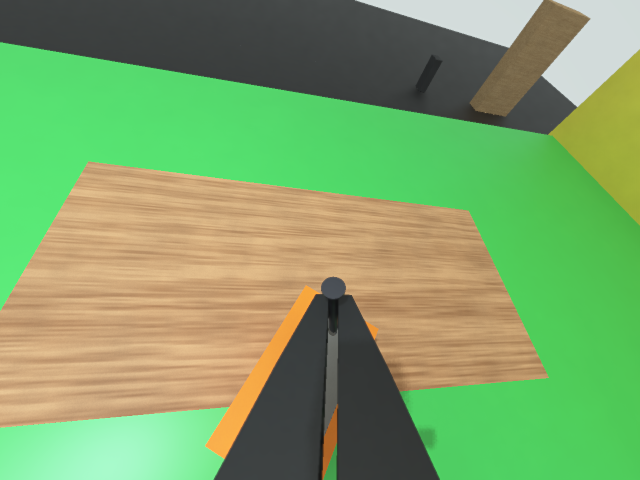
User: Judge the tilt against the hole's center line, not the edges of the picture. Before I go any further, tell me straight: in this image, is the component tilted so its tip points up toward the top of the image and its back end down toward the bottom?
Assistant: No

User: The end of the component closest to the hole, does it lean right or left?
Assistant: It leans right.

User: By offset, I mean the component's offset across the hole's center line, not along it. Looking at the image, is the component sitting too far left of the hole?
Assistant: Yes

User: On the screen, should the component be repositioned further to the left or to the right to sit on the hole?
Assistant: It should be repositioned further to the right.

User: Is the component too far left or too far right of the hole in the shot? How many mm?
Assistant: Left, 2.1 mm

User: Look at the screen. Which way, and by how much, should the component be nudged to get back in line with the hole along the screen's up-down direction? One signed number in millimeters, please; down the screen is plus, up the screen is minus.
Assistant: -3.3 mm

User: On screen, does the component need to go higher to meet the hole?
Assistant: Yes

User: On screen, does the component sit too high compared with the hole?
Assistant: No
